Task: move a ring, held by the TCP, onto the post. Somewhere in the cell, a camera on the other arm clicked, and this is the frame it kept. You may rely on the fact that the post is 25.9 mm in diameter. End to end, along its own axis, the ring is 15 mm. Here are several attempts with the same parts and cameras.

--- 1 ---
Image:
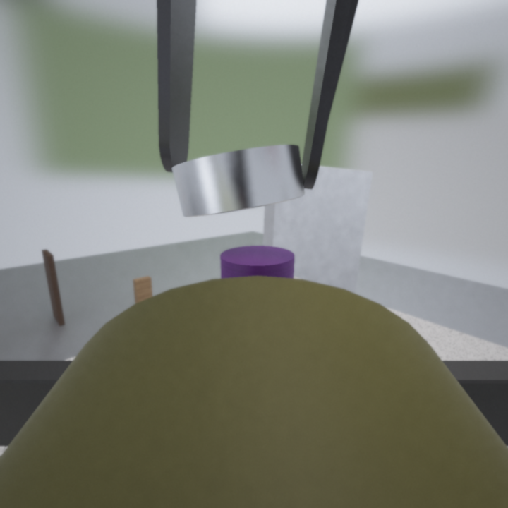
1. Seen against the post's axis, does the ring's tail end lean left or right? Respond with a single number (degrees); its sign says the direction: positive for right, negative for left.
-10

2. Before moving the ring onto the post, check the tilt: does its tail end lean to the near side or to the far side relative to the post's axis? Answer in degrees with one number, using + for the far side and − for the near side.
+1
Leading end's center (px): [244, 204]
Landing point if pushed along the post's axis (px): [244, 254]
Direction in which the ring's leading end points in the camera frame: [0.17, 0.95, 0.25]

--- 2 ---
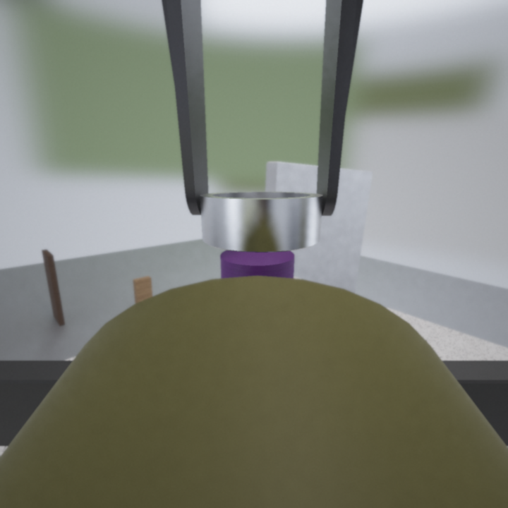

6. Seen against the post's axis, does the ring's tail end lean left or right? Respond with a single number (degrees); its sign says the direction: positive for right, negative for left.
0

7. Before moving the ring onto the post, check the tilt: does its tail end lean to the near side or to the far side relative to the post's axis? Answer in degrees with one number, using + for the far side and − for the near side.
0
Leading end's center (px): [261, 237]
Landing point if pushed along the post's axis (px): [261, 252]
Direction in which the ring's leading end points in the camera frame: [0.00, 0.96, 0.28]

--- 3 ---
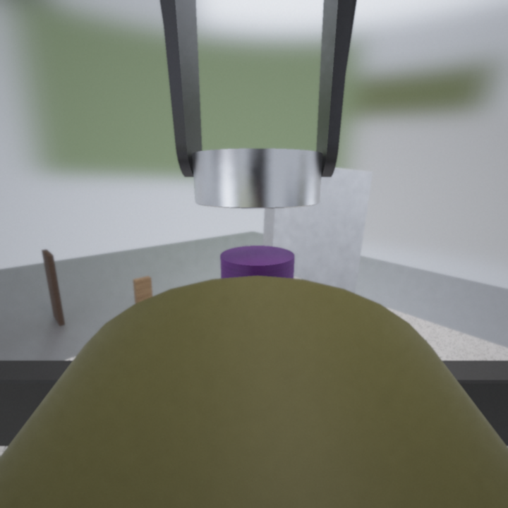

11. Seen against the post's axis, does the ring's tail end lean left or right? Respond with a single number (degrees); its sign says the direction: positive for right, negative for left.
0

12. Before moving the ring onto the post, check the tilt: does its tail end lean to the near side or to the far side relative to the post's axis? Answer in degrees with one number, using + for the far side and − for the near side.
0
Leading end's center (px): [257, 202]
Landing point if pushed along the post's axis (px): [257, 254]
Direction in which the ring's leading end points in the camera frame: [0.00, 0.96, 0.27]

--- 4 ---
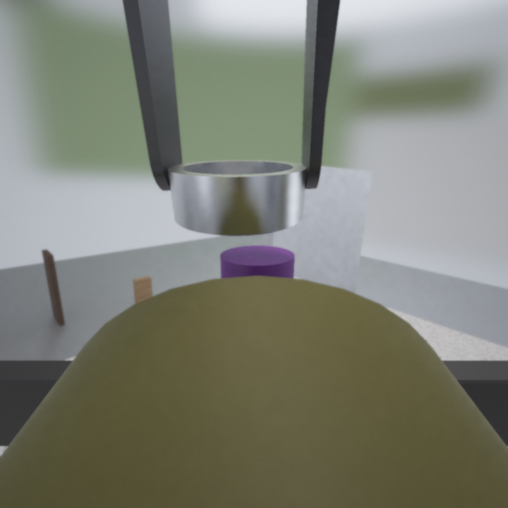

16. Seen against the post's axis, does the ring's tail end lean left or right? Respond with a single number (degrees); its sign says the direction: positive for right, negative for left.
0

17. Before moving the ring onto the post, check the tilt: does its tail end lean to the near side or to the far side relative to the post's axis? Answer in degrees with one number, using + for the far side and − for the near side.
-9
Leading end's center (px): [239, 214]
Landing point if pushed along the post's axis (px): [240, 257]
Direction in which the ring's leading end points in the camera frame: [0.00, 0.91, 0.41]

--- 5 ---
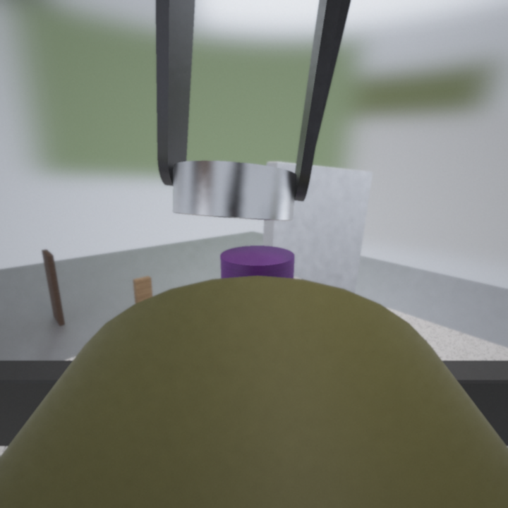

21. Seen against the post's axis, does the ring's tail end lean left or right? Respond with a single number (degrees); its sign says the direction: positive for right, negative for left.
+4

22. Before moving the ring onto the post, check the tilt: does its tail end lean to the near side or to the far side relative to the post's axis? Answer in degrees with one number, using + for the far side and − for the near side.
+6
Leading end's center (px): [233, 216]
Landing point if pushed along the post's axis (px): [234, 252]
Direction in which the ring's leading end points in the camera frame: [-0.07, 0.98, 0.16]

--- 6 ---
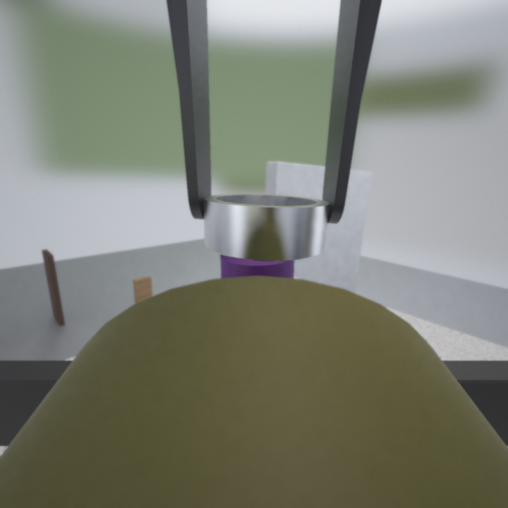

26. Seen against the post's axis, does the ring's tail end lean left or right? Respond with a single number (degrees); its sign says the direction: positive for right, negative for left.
+2

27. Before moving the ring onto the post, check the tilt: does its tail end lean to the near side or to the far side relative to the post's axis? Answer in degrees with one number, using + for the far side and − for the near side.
-1
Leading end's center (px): [264, 243]
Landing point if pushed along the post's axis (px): [264, 254]
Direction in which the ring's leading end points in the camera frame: [-0.04, 0.95, 0.30]

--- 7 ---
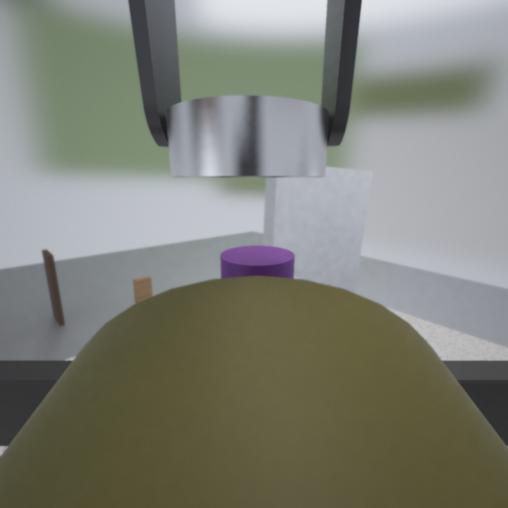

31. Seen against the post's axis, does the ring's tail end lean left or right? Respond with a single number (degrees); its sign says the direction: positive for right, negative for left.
0

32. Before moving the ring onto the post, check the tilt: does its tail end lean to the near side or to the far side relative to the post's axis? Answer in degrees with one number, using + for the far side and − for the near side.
0
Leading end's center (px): [248, 177]
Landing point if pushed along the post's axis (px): [249, 267]
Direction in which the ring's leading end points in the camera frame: [0.00, 0.96, 0.27]

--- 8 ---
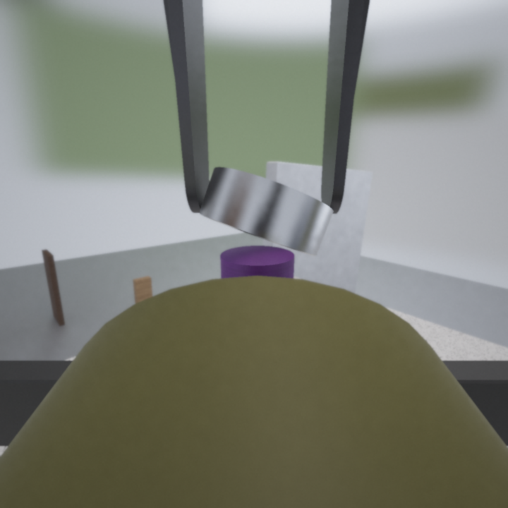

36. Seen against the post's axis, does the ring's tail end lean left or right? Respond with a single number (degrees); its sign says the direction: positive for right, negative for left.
+20

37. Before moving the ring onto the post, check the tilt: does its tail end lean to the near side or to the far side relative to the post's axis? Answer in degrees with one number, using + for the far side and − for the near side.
+10
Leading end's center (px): [258, 234]
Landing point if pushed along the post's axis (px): [258, 256]
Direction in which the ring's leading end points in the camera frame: [-0.34, 0.94, 0.10]
